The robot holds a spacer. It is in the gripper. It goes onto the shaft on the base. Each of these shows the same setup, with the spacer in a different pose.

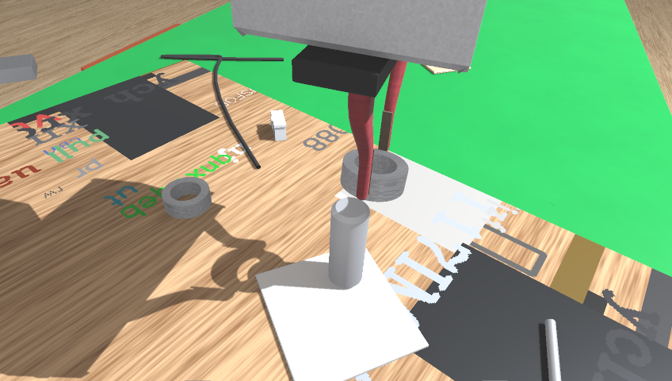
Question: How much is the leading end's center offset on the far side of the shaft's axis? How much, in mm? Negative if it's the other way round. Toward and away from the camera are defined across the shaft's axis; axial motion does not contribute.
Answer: +2
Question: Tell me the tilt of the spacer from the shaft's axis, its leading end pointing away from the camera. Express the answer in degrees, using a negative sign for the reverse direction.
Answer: -8
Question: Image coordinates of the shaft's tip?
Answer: x=350, y=207
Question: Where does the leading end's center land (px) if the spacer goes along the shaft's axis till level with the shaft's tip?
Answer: x=369, y=206
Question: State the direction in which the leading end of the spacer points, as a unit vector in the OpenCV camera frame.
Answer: [-0.11, 0.84, 0.53]

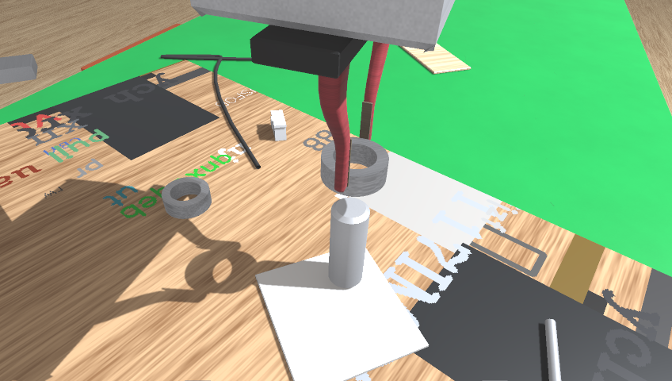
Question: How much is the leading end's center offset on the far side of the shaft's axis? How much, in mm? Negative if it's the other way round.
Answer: 0
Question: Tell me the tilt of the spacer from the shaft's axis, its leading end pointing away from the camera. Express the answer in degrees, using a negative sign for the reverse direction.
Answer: 0
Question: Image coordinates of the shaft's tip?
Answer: x=350, y=207
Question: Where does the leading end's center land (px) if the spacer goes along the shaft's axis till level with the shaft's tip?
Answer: x=350, y=207
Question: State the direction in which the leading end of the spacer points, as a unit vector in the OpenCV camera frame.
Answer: [-0.04, 0.77, 0.64]

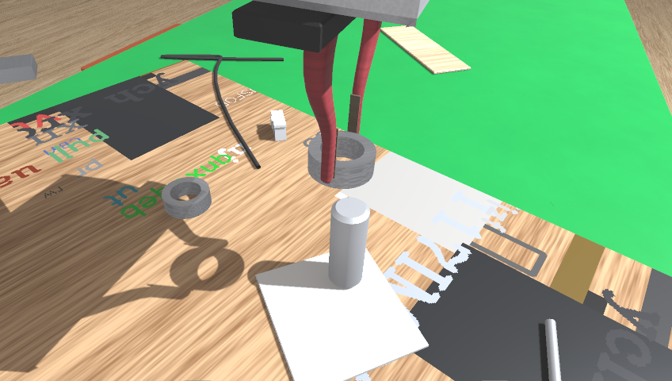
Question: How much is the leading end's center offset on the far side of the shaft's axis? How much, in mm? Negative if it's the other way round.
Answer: +1
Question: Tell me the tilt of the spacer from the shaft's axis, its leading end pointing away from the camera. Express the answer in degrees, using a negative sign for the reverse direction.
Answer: -2
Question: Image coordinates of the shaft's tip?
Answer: x=350, y=207
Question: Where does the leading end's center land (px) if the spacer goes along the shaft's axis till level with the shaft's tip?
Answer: x=338, y=205
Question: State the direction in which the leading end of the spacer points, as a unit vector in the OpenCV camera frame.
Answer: [-0.06, 0.78, 0.62]

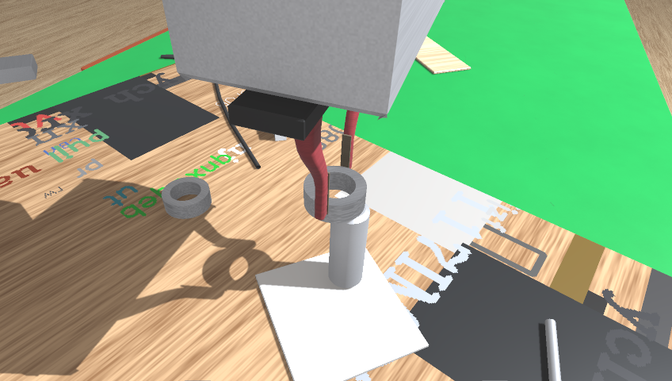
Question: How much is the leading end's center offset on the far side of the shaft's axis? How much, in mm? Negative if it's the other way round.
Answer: +2
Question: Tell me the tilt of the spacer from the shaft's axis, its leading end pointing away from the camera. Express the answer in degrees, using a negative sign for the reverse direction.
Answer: 0
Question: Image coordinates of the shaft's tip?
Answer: x=350, y=207
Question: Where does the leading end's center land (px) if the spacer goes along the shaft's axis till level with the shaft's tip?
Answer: x=334, y=202
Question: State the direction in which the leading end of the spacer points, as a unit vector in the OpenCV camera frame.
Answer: [-0.04, 0.77, 0.64]
